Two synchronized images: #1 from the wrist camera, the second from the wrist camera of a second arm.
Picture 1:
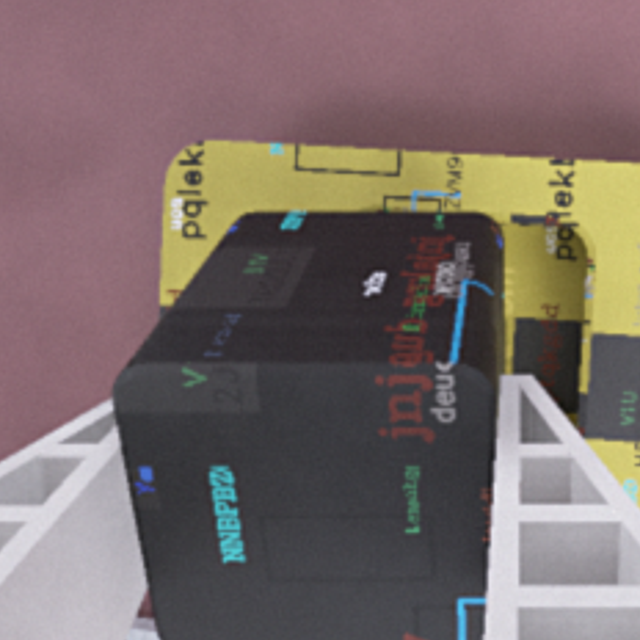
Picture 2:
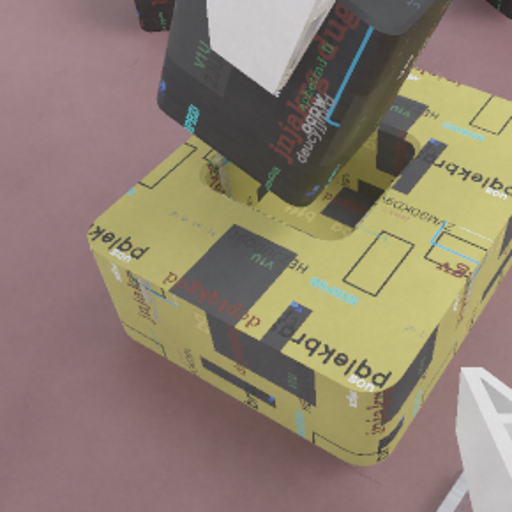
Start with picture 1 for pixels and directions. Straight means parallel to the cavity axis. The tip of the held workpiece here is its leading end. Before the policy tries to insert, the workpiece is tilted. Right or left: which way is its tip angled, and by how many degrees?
Left, 3 degrees
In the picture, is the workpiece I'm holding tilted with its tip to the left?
Yes
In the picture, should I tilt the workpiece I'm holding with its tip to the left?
No
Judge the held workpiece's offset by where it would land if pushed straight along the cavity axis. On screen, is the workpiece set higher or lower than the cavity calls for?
higher
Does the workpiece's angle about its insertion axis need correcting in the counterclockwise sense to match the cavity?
No.
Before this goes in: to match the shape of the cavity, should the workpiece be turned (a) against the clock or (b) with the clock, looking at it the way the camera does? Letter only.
b
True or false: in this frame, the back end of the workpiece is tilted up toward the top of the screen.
False
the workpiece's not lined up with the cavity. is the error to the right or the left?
to the left
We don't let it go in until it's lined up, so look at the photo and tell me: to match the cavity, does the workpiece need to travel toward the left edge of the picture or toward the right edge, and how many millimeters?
Toward the right edge, 10.4 mm
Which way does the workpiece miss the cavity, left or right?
left
